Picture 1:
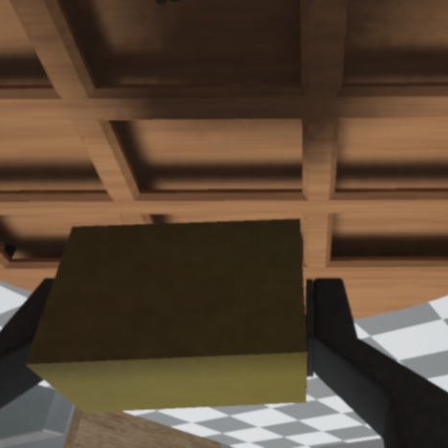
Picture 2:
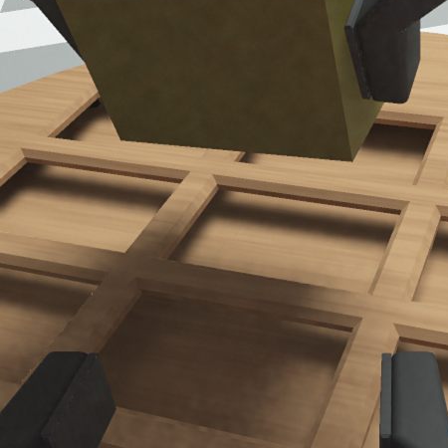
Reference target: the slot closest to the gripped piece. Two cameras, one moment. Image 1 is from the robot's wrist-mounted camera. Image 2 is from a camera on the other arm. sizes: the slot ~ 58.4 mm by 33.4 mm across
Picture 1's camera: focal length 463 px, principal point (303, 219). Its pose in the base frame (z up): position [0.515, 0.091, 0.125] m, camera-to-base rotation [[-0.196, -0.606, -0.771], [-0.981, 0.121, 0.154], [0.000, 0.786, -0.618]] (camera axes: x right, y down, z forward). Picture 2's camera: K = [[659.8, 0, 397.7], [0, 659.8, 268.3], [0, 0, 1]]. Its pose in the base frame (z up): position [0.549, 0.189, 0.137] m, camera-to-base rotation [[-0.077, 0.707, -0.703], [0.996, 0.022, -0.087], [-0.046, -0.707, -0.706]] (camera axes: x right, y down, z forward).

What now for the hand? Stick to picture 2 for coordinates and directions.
Swing the gripped piece's back end 2.6° right, pivoting on its leading end. Move the gripped piece 0.7 mm left and 1.2 mm towards the camera. Then slide it straight in.
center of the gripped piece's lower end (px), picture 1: (198, 258)
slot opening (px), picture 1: (213, 163)
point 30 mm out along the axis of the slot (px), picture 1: (200, 238)
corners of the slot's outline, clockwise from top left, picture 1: (106, 124), (301, 123), (302, 196), (138, 197)
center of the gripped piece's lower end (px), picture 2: (260, 111)
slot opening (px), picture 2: (283, 228)
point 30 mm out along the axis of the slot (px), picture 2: (263, 136)
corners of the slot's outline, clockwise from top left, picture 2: (215, 178), (401, 204), (366, 288), (159, 253)
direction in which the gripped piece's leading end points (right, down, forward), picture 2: [0.09, 0.70, 0.70]
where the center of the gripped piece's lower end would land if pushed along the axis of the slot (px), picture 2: (285, 225)
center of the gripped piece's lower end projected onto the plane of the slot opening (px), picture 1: (213, 166)
